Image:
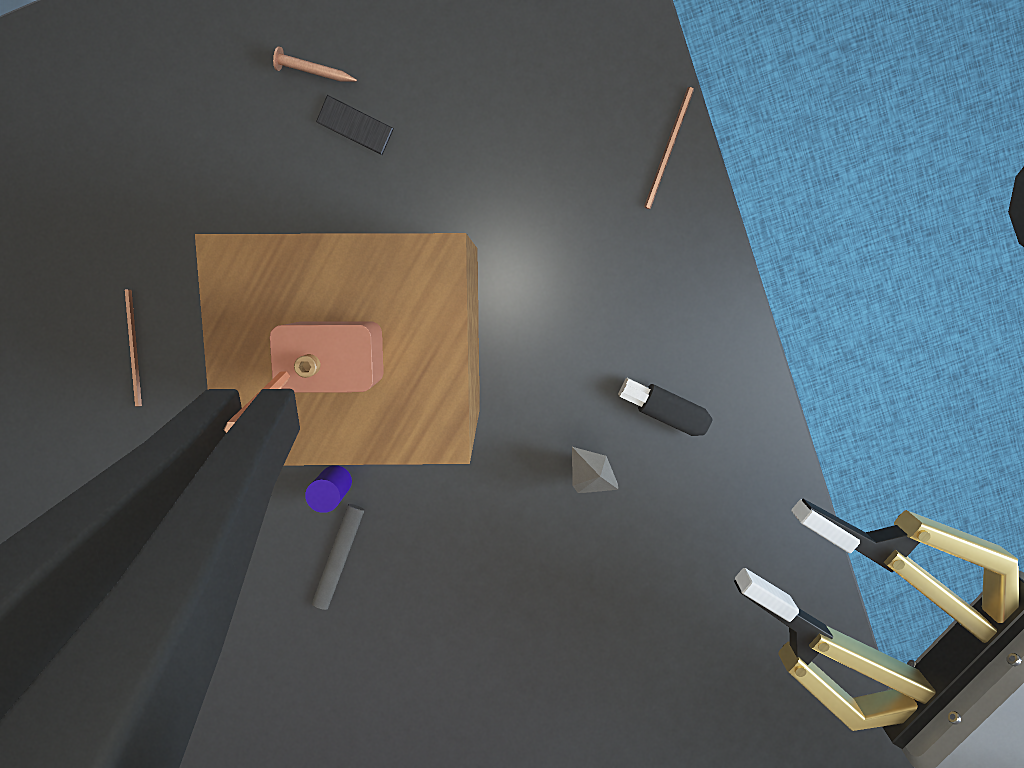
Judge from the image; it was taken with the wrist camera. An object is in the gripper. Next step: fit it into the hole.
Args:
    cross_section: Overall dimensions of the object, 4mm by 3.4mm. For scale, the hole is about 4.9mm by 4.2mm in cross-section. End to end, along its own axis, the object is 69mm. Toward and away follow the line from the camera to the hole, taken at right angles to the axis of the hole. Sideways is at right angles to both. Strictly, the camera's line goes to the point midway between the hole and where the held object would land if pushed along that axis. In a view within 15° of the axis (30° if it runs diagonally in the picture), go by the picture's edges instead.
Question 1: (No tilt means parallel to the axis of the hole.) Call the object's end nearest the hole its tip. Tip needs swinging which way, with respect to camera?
Toward the camera.
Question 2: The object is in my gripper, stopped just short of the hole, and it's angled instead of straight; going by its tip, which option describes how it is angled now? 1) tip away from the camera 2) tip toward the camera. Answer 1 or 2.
1
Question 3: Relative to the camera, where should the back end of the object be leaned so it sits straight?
Away from the camera
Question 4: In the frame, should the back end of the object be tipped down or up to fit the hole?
up
